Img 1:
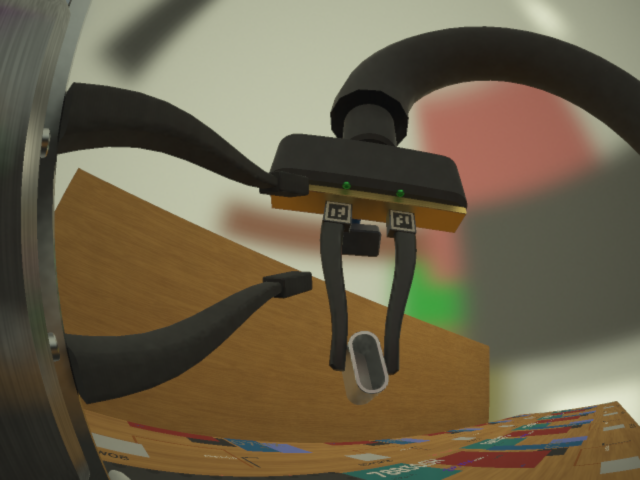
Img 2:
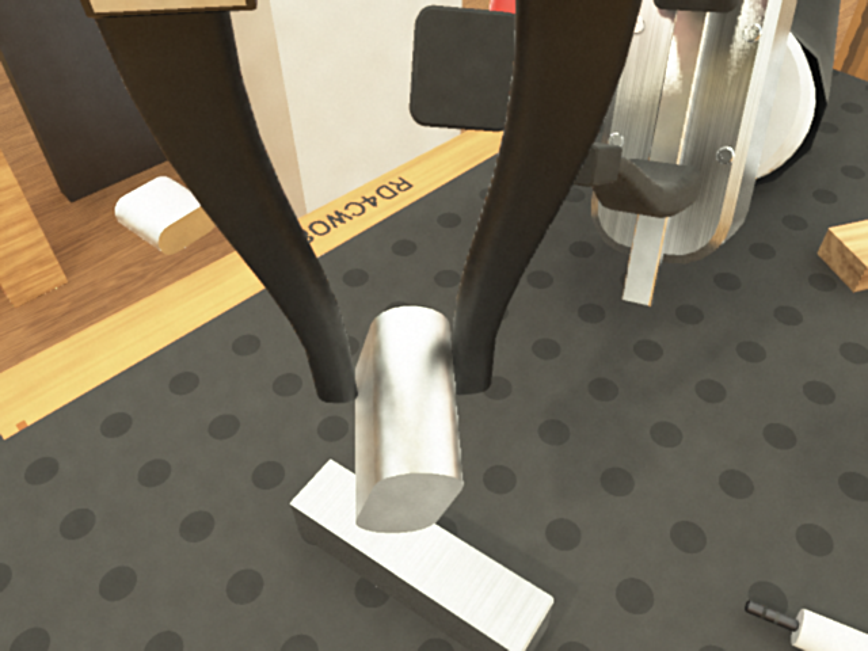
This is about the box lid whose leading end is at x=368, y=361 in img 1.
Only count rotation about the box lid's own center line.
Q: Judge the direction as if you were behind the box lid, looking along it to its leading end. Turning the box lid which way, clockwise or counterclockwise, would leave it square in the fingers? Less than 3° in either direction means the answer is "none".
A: counterclockwise
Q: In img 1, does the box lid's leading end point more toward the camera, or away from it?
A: toward
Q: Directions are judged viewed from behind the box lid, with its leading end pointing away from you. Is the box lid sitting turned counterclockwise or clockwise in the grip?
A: clockwise
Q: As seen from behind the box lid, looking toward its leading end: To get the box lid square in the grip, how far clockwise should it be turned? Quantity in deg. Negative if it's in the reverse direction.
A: -15
